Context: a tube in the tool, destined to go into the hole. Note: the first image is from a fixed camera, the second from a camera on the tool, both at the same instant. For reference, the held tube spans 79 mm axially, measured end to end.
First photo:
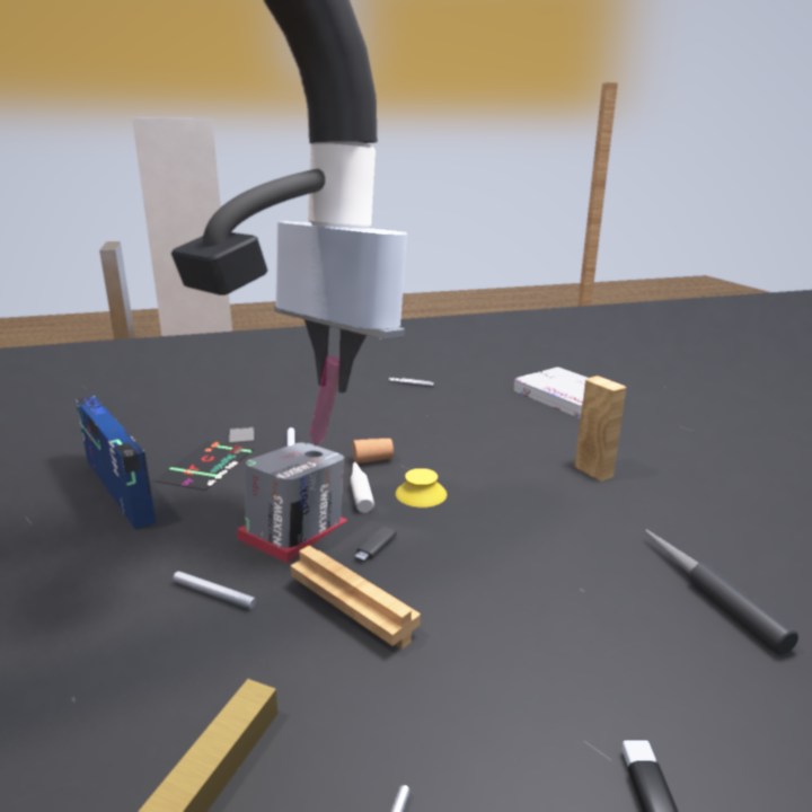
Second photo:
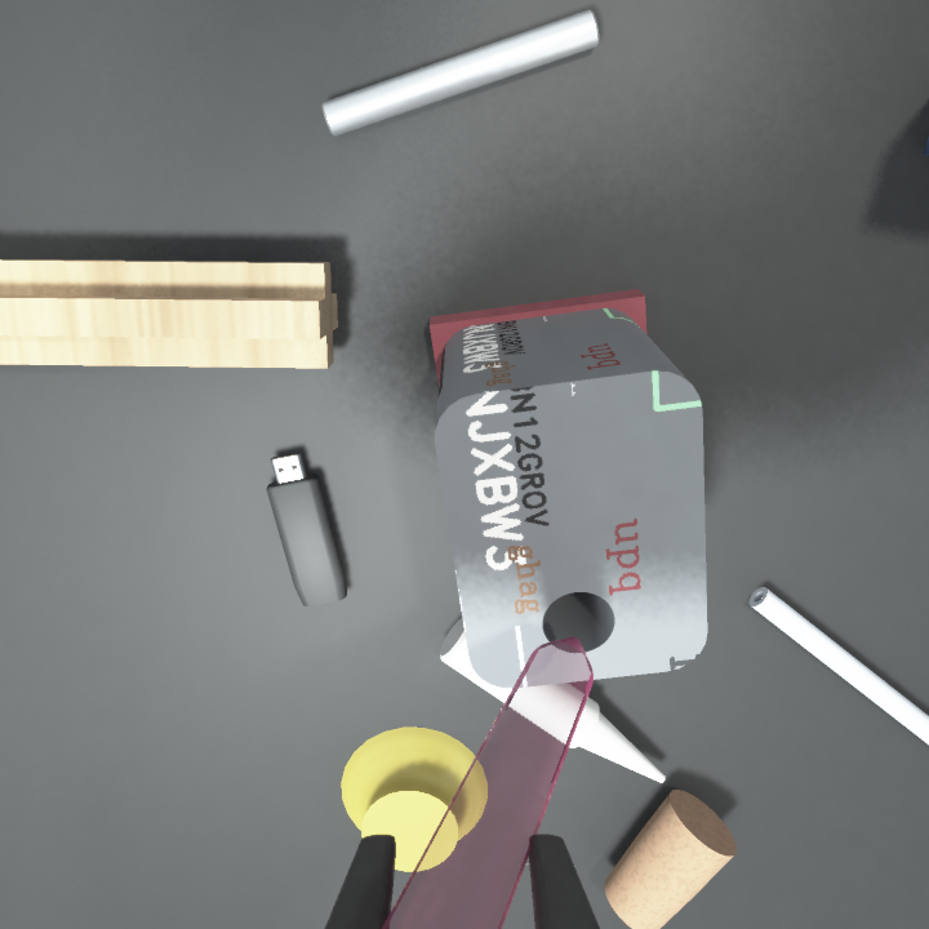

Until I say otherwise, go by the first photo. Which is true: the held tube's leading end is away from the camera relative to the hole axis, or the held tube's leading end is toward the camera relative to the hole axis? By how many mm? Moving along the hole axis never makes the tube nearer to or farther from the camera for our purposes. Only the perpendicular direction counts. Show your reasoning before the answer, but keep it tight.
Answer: The first photo: leading end at [315, 445], hole at [313, 454]
The second photo: leading end at [573, 643], hole at [578, 623]
Let g be the gap along the axis, d the offset away from the first photo's camera, and s the offset to the right in the first photo
s ≈ 0.8 mm
In the first photo it looks 6.9 mm out along the axis: 0.93 g + 0.36 d = 6.9
In the second photo it looks -1.9 mm across the axis (right is positive): 0.57 d - 0.82 s = -1.9
Solving: g = 8.3 mm, d = -2.2 mm
Answer: 2.2 mm toward
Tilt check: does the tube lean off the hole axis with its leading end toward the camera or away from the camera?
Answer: away
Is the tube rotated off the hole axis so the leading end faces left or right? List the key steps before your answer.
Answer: Leading end at [315, 445]
50 mm back along its center line: [327, 393]
If it were straight, that would be at [317, 383]
The difference has a component of 9.9 px right
At about 1.35 px/mm, that's 9.9 / 1.35 = 7.3 mm
Its rear end leans asin(7.3 / 50) = 8° that way, so its leading end points left
Answer: left
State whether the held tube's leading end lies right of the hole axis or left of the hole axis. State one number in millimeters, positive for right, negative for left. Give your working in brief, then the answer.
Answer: Leading end at [315, 445], hole at [313, 454]
Gap along the axis ≈ 8.3 mm
Pushed straight in, it lands at [314, 455]
Its miss has a component of 1.1 px right
Scale that way ≈ 1.29 px/mm
Offset = 1.1 / 1.29 = 0.9 mm
Answer: 0.9
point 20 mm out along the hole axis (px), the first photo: [314, 429]
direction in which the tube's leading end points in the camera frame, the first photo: [-0.25, 0.80, 0.55]
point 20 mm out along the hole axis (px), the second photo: [593, 686]
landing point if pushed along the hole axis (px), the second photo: [568, 619]
